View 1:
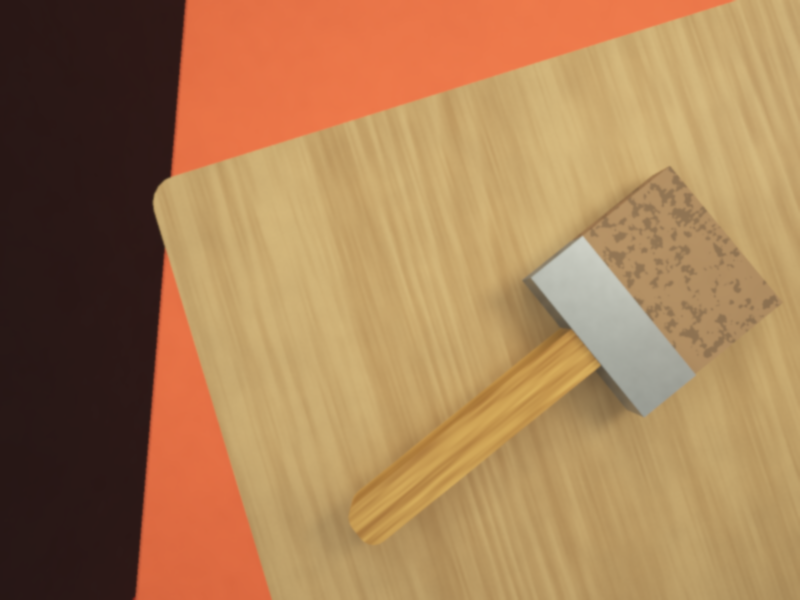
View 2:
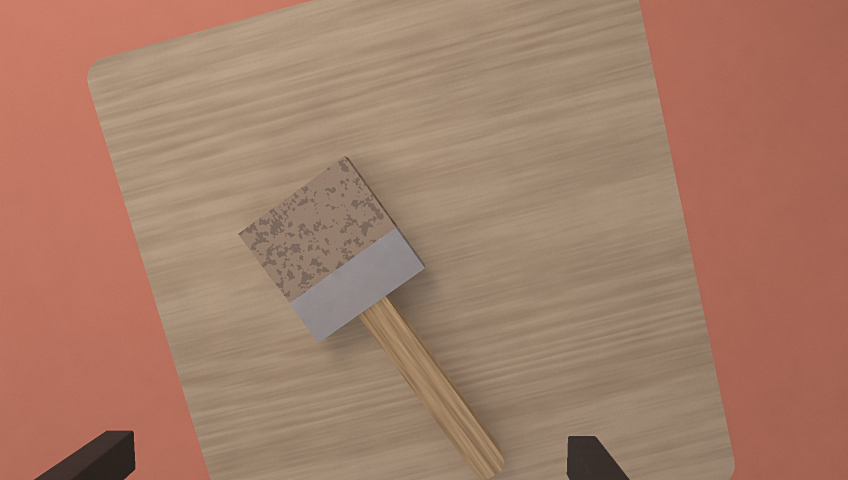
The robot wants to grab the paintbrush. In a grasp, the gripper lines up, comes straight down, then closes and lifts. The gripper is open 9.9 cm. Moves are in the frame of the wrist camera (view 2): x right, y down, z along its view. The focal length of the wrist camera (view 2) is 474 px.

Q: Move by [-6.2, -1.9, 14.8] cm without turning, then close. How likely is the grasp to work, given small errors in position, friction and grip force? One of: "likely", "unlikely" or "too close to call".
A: unlikely

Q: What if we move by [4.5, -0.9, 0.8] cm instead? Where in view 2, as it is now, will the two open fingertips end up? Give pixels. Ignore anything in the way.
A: [337, 398] and [741, 402]

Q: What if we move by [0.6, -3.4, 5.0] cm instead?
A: [244, 283] and [540, 286]

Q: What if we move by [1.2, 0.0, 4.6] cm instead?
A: [257, 388] and [562, 391]

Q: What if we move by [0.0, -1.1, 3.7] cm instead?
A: [209, 360] and [531, 363]

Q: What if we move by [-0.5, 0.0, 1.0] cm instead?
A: [140, 432] and [535, 437]
